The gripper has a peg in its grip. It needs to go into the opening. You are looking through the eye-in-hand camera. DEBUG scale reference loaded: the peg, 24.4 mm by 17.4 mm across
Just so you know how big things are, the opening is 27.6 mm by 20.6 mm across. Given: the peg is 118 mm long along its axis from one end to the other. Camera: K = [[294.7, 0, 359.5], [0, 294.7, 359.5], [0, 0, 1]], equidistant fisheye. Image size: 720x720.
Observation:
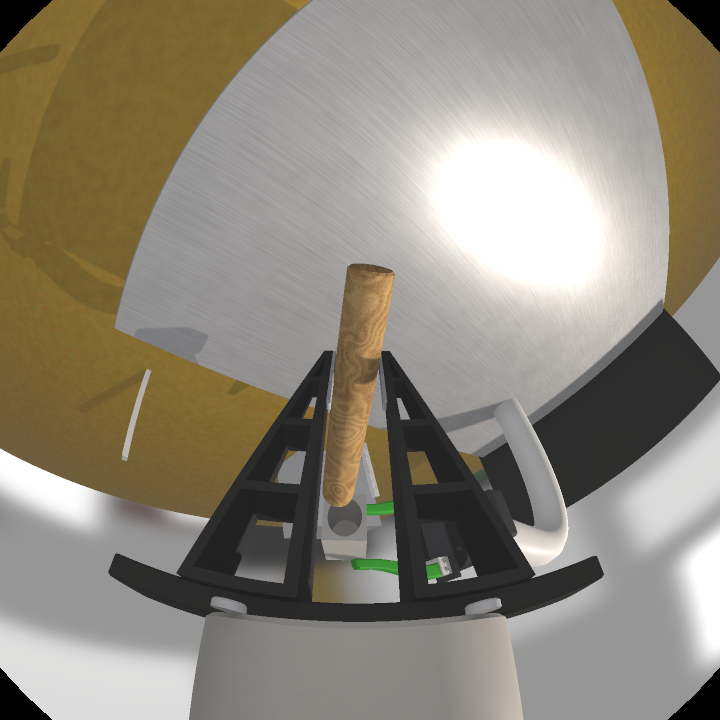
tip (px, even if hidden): [338, 490]
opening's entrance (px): [344, 516]
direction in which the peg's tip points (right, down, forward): [-0.14, 0.90, 0.42]
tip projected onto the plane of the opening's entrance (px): [339, 508]
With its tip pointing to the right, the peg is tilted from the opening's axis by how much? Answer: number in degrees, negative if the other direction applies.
-7.9
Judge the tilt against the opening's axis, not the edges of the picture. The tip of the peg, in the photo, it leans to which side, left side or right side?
left
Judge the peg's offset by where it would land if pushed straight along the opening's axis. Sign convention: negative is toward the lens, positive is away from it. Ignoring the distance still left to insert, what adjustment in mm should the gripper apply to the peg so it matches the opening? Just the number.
-6
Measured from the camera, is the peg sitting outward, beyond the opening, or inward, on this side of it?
Outward
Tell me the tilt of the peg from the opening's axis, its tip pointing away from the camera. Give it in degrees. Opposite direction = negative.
-5.9
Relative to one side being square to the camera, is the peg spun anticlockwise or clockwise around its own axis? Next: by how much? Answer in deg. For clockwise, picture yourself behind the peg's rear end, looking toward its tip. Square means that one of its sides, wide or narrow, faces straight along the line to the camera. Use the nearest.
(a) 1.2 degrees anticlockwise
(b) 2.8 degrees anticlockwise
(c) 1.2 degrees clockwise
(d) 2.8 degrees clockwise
b
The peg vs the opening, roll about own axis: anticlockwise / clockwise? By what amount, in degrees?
clockwise, 1.2 degrees
